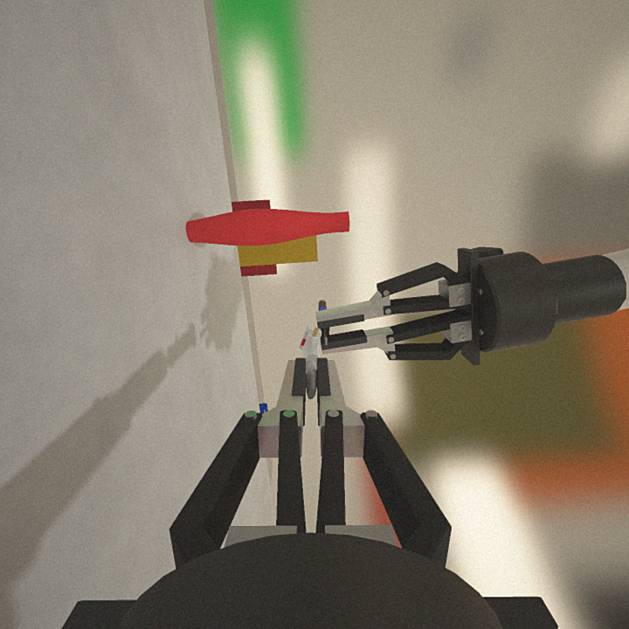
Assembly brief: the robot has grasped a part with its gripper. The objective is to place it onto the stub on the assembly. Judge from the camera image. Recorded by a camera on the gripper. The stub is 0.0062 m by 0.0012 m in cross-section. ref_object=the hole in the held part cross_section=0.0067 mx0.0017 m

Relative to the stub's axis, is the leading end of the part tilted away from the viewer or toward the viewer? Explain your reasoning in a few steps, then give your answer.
If it were straight, the part would be seen about 21° from end-on
It's seen about 20° from end-on
Its rear end leans 21 - 20 = 1° toward the viewer, so its leading end points away from the viewer
=> Away

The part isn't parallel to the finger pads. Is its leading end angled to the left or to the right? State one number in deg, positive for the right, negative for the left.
-1

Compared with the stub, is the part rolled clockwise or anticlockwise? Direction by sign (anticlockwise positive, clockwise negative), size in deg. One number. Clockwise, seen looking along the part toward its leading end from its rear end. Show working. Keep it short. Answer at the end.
Across its leading end, its midline runs from [303, 334] to [317, 339]
Matched to the stub, that would run from [302, 337] to [317, 337]
So it's rolled about 22° clockwise
=> -22

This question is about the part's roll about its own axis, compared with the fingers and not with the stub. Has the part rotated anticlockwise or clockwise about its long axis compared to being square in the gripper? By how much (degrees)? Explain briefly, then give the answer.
Across its leading end, its midline runs from [303, 334] to [317, 339]
Square in the fingers, that would run from [302, 337] to [317, 337]
So it's rolled about 22° clockwise
=> 22° clockwise

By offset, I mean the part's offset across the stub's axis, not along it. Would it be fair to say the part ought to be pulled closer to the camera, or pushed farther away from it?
pushed

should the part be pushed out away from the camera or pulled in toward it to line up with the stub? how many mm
pushed out away from the camera, 6.4 mm

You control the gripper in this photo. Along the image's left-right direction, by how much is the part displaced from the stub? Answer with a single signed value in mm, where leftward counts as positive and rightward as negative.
+11.8 mm

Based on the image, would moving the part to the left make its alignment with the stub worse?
Yes

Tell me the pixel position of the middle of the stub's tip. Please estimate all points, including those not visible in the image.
[326, 341]

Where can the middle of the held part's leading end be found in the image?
[310, 337]

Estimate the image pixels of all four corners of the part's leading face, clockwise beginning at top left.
[307, 324], [321, 330], [313, 349], [299, 344]

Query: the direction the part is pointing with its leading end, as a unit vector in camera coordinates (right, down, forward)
[-0.02, -0.27, 0.96]

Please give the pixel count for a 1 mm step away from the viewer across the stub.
1.2

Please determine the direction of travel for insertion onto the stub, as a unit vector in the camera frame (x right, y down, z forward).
[-0.01, -0.30, 0.95]

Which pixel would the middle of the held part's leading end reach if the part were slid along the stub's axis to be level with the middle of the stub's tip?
[310, 334]

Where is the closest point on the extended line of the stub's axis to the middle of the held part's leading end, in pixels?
[326, 344]

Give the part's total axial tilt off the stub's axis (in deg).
2
